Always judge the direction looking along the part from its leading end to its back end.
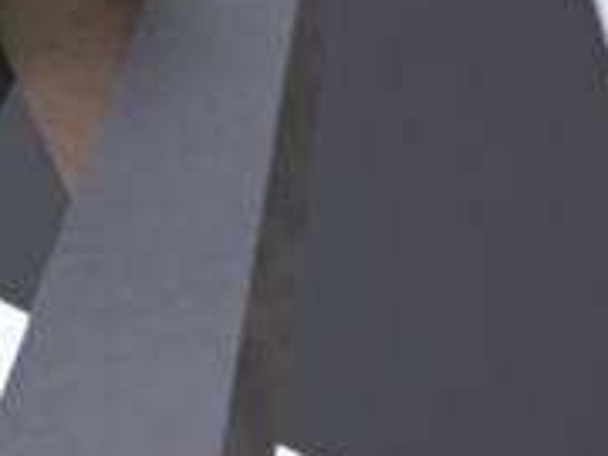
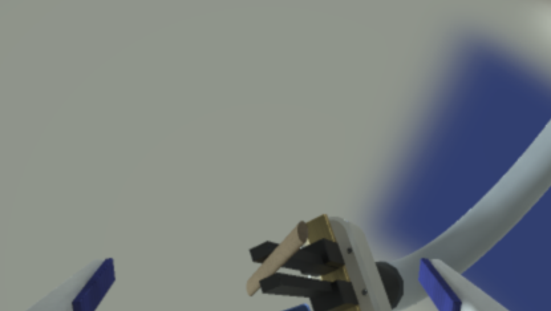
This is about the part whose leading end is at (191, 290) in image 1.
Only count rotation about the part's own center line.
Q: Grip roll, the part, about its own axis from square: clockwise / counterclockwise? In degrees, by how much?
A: 17° clockwise

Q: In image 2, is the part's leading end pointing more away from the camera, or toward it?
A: Toward
